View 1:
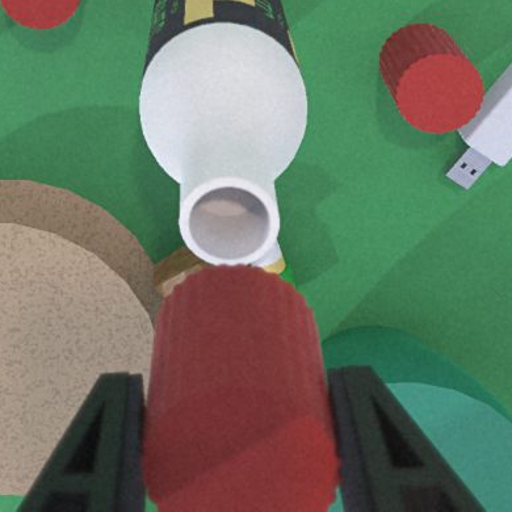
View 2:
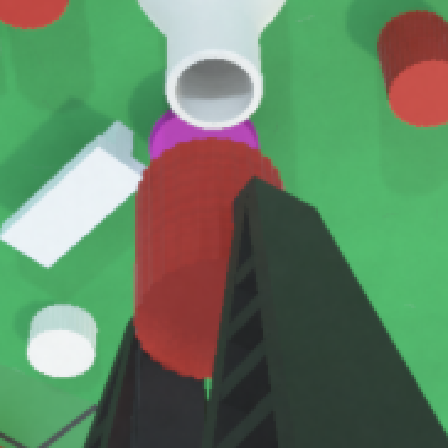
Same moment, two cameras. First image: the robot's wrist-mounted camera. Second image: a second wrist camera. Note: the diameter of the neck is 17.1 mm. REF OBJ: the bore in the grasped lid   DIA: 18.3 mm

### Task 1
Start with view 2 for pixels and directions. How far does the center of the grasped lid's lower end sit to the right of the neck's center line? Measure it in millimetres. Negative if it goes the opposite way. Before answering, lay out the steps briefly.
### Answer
Leading end at x=210, y=195, neck at x=214, y=91
Gap along the axis ≈ 30.1 mm
Pushed straight on, it lands at x=208, y=87
Its miss has a component of 6.1 px to the left
Scale that way ≈ 5.65 px/mm
Offset = 6.1 / 5.65 = 1.1 mm
So: -1.1

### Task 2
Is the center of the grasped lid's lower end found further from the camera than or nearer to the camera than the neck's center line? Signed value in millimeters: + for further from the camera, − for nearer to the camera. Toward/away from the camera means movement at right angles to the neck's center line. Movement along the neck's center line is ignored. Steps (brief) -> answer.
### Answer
View 2: leading end at x=210, y=195, neck at x=214, y=91
View 1: leading end at x=235, y=335, neck at x=229, y=223
Let g be the gap along the axis, d the offset away from view 2's camera, and s the offset to the right in view 2
s ≈ -1.1 mm
In view 2 it looks 16.4 mm out along the axis: 0.57 g + 0.82 d = 16.4
In view 1 it looks 15.7 mm out along the axis: 0.48 g - 0.5 d - 0.72 s = 15.7
Solving: g = 30.1 mm, d = -0.9 mm
So: -0.9

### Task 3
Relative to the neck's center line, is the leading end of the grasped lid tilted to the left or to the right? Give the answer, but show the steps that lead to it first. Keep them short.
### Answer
Leading end at x=210, y=195
20 mm back along its center line: x=216, y=284
If it were straight, that would be at x=211, y=285
The difference has a component of 4.4 px to the right
At about 7.03 px/mm, that's 4.4 / 7.03 = 0.6 mm
Its tail end leans asin(0.6 / 20) = 2° that way, so its leading end points to the left
So: Left
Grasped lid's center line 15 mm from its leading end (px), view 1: x=237, y=403
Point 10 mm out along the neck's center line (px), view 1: x=231, y=254
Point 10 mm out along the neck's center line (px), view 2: x=215, y=124
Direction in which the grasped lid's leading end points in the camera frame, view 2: [-0.05, -0.54, 0.84]
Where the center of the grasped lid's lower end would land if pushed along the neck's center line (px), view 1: x=229, y=230

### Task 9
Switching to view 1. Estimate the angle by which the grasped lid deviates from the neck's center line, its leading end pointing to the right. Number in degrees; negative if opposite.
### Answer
+1
